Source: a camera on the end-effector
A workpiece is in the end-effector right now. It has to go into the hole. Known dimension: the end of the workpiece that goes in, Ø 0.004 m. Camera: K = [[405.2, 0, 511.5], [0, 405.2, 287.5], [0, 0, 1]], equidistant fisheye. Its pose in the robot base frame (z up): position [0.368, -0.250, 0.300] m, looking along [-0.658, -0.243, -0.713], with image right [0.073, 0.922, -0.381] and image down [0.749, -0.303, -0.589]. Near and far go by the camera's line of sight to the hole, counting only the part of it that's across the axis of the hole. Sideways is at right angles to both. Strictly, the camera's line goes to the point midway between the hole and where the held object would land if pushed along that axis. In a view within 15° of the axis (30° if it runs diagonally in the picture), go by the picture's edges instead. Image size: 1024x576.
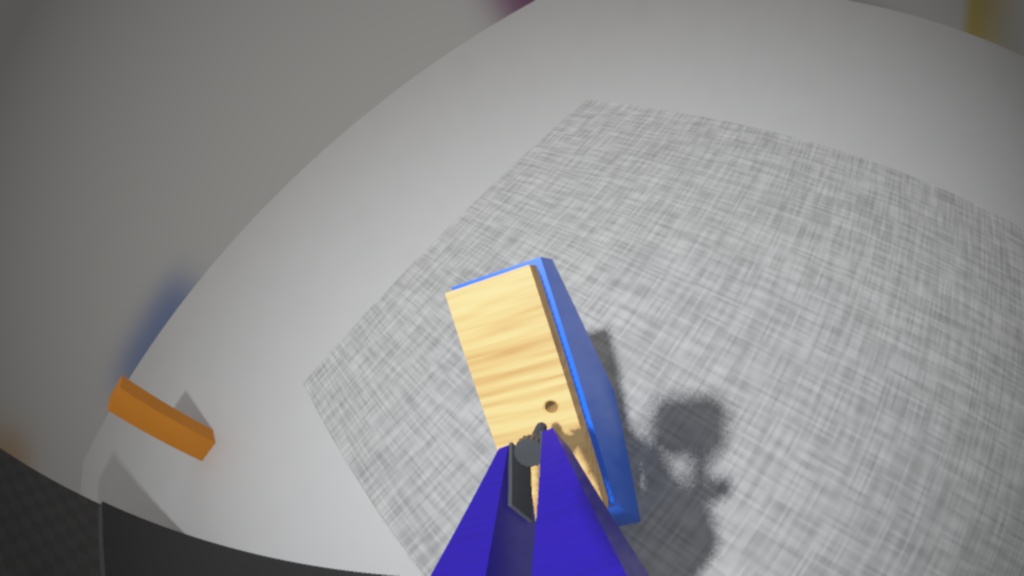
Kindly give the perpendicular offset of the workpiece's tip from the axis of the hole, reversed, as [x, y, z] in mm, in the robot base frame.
[-0.9, 1.2, 0.8]

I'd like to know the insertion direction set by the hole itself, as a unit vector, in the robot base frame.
[-0.66, 0.00, -0.76]

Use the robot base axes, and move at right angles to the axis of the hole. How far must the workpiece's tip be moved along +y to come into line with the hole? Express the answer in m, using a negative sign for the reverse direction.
0.0012

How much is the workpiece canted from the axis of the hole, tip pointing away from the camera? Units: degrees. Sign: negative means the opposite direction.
0

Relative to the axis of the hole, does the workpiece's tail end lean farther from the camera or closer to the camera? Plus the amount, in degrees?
0°

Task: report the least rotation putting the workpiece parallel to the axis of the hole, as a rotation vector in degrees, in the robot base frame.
[0, 0, 0]

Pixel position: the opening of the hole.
(551, 407)

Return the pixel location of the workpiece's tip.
(541, 427)

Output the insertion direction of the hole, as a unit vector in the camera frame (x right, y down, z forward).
[0.24, -0.05, 0.97]

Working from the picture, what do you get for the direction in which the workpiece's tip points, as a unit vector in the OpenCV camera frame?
[0.24, -0.05, 0.97]

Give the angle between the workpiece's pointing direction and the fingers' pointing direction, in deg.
29°

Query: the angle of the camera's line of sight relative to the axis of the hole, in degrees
21°

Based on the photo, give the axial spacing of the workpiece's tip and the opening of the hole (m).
0.0162 m

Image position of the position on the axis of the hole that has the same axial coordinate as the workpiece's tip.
(543, 423)

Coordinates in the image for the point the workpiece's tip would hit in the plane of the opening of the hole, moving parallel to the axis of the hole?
(549, 411)

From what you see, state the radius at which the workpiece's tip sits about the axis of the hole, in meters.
0.0017 m
